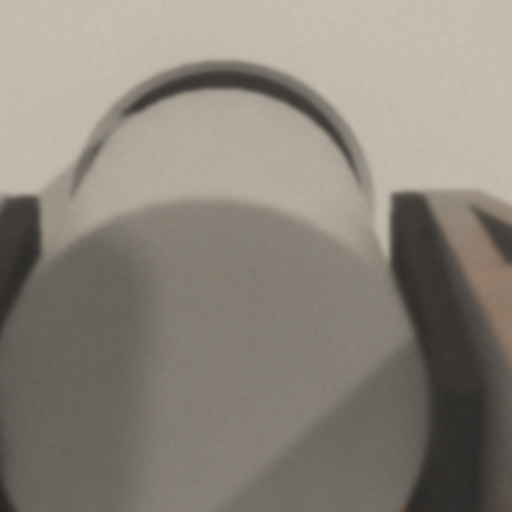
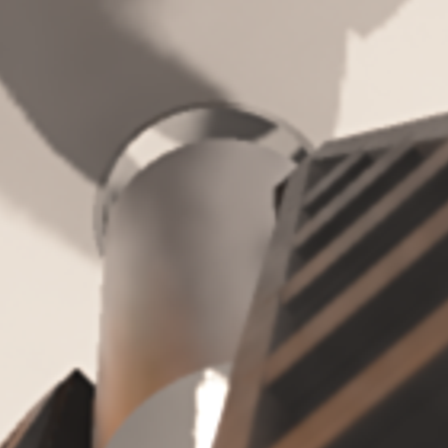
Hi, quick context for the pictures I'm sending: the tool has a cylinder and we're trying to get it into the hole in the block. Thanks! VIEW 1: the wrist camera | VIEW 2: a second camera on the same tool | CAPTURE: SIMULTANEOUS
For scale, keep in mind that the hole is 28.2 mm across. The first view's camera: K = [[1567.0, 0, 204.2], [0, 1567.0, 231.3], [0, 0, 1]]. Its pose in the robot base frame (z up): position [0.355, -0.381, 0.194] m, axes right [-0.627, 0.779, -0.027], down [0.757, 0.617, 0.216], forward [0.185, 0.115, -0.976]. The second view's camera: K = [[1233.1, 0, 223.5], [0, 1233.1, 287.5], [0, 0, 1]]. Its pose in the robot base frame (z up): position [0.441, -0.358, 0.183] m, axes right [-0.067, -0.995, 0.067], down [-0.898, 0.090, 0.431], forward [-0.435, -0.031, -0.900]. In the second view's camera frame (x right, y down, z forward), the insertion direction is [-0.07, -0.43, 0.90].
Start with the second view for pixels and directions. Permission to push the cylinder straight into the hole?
Yes. It's lined up and straight, so slide it straight in.
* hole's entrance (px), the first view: (222, 212)
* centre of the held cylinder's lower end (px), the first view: (220, 233)
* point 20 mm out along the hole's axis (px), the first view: (218, 259)
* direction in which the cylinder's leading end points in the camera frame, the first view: [0.03, -0.22, 0.98]
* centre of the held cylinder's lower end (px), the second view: (220, 249)
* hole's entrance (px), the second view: (215, 219)
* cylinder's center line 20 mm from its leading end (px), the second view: (232, 327)
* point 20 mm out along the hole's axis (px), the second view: (226, 288)
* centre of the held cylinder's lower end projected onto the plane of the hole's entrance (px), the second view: (215, 218)
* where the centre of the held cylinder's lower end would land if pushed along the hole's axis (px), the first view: (221, 213)
